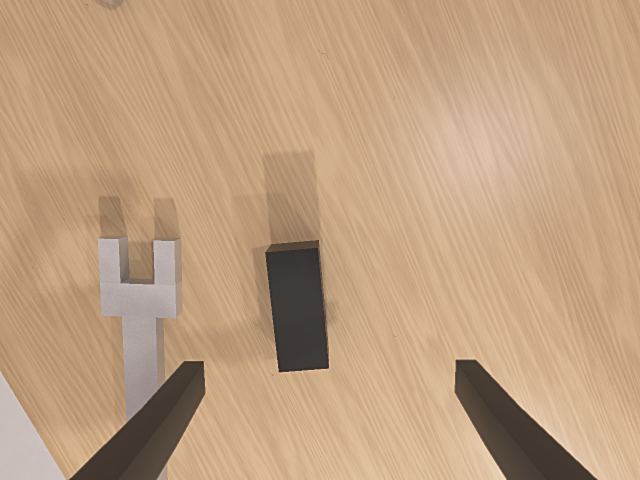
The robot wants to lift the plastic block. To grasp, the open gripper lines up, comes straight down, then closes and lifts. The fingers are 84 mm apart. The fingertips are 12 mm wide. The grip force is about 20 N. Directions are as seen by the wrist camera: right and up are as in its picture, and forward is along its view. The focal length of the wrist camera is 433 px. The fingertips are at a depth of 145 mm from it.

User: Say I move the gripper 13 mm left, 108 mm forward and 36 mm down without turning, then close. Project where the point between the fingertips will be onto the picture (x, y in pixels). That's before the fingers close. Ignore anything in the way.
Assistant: (303, 380)

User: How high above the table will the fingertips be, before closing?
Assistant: 8 mm

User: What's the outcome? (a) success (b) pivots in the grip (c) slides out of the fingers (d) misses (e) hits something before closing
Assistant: d
